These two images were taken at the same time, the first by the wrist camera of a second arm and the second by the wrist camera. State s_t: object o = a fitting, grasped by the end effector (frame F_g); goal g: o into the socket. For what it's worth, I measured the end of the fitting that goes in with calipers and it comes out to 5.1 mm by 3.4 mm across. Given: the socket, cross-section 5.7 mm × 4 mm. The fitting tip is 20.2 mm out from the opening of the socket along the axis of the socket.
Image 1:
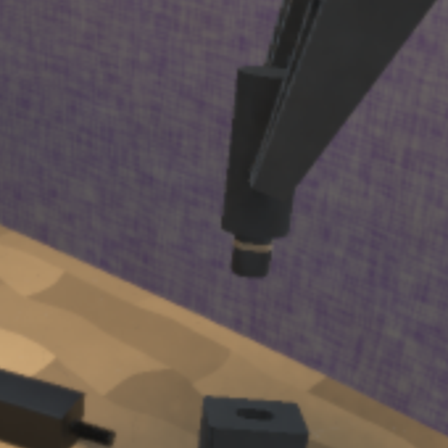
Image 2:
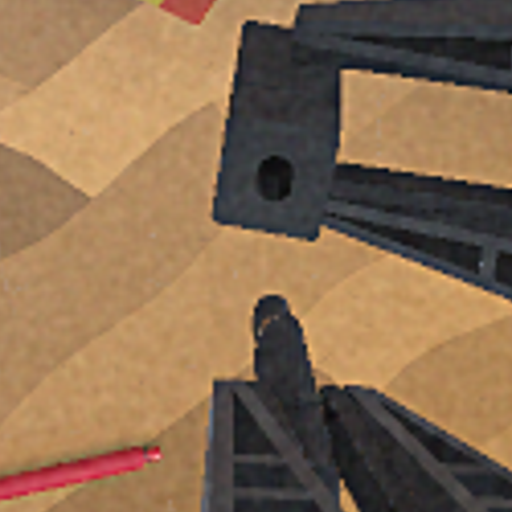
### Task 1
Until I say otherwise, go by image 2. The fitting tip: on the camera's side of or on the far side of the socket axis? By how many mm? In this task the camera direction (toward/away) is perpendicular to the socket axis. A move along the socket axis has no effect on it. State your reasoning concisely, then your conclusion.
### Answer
Image 2: tip at (269, 312), socket at (274, 179)
Image 1: tip at (249, 272), socket at (255, 414)
Let g be the gap along the axis, d the offset away from image 2's camera, and s the offset to the right in image 2
s ≈ 0.8 mm
In image 2 it looks 13.1 mm out along the axis: 0.51 g + 0.86 d = 13.1
In image 1 it looks 18.3 mm out along the axis: 0.94 g - 0.09 d - 0.34 s = 18.3
Solving: g = 20.1 mm, d = 3.3 mm
Final answer: far side, 3.3 mm
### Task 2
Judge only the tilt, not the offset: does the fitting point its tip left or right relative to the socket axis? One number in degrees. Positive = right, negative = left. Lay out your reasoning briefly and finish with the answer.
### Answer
Tip at (269, 312)
10 mm back along its center line: (284, 376)
If it were straight, that would be at (262, 373)
The difference has a component of 21.7 px right
At about 10.59 px/mm, that's 21.7 / 10.59 = 2.0 mm
Its rear end leans asin(2.0 / 10) = 12° that way, so its tip points left
Final answer: -12
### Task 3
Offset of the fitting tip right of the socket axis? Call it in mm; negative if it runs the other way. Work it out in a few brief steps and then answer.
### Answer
Tip at (269, 312), socket at (274, 179)
Gap along the axis ≈ 20.2 mm
Pushed straight in, it lands at (280, 205)
Its miss has a component of 7.7 px right
Scale that way ≈ 9.27 px/mm
Offset = 7.7 / 9.27 = 0.8 mm
Final answer: 0.8
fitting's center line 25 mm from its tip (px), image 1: (271, 90)
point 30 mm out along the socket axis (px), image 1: (279, 200)
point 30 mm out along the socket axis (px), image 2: (257, 343)
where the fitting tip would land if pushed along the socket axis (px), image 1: (233, 415)
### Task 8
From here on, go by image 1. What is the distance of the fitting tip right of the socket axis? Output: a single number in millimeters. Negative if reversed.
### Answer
-3.0
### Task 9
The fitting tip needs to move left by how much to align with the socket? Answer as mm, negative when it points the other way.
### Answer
-3.0
